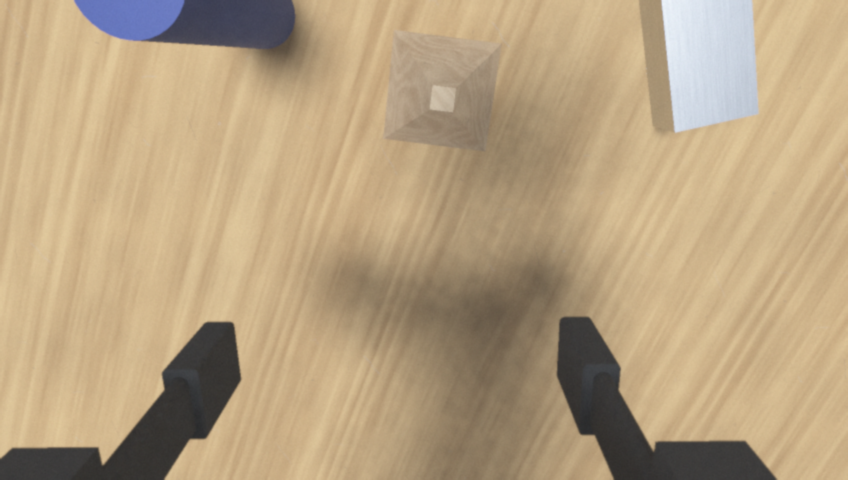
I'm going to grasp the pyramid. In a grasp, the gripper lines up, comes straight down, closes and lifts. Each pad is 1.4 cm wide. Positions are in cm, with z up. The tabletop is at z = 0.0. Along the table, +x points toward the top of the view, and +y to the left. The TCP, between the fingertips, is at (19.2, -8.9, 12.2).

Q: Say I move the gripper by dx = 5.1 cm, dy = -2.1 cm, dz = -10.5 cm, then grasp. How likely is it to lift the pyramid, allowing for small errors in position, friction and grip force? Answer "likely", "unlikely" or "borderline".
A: likely
